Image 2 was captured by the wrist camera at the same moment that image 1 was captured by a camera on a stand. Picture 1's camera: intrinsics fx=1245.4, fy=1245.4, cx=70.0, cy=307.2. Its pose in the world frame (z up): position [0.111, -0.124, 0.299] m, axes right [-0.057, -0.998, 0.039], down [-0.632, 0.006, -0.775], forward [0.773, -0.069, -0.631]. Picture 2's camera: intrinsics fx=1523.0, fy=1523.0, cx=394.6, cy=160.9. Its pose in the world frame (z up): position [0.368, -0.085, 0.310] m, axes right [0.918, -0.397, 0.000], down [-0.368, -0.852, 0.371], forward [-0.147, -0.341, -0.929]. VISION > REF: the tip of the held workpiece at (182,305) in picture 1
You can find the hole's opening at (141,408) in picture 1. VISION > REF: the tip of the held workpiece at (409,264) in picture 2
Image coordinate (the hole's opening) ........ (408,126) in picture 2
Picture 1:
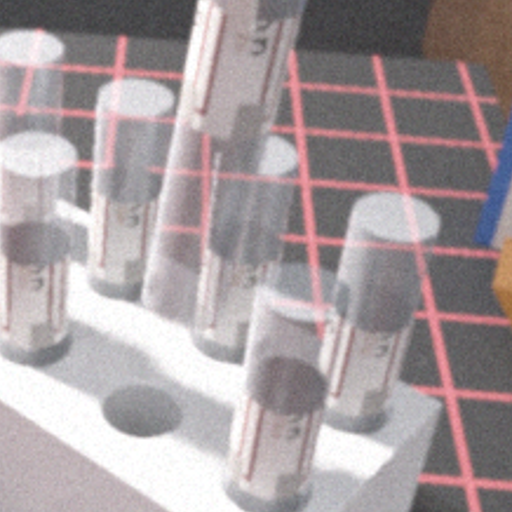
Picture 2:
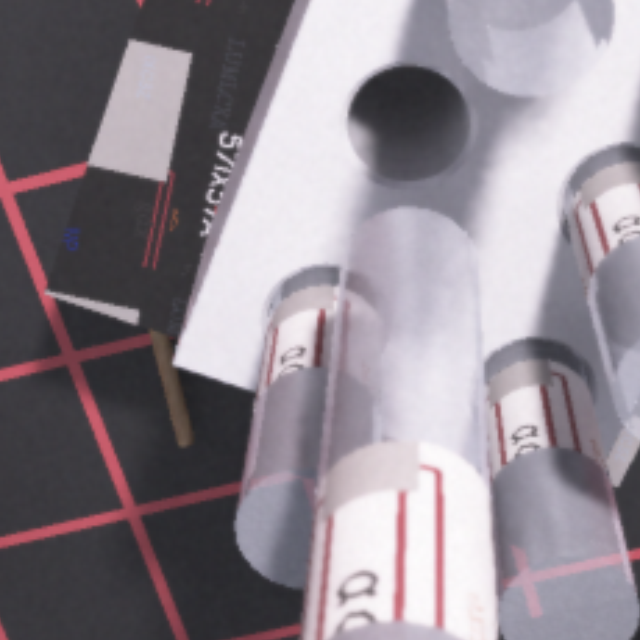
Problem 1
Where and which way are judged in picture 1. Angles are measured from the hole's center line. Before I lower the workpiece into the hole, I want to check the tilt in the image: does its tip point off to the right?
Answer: No
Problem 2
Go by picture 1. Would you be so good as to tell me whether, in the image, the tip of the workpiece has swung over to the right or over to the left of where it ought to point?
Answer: It has swung 4° over to the left.
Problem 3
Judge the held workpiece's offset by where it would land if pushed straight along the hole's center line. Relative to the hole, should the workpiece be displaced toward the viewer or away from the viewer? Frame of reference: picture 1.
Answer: Away from the viewer
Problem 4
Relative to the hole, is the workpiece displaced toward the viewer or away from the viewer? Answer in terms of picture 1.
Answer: Toward the viewer
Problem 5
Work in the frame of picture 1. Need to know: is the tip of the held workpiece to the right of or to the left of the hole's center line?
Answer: Right
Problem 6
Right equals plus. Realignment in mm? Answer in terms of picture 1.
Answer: -7 mm
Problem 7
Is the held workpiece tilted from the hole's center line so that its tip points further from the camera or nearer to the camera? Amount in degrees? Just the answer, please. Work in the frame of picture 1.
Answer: Further, 2 deg
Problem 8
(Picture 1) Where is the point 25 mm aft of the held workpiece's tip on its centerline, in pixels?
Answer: (201,220)
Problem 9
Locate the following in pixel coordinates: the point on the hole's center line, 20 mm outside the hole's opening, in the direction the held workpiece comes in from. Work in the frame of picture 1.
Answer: (147,347)
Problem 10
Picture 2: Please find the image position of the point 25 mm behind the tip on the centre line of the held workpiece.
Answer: (406,366)
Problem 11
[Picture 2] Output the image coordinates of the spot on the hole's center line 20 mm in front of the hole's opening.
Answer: (409,174)
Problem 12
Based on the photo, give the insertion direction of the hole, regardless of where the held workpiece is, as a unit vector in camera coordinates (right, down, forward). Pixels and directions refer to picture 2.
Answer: [0.00, -0.37, 0.93]
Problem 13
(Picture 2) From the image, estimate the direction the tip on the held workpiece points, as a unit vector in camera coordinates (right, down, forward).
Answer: [0.02, -0.45, 0.89]
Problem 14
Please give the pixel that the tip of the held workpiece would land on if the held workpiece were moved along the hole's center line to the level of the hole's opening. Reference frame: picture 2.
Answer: (407,168)
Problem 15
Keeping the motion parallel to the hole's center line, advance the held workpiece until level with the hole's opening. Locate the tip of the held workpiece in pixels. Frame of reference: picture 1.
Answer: (169,415)
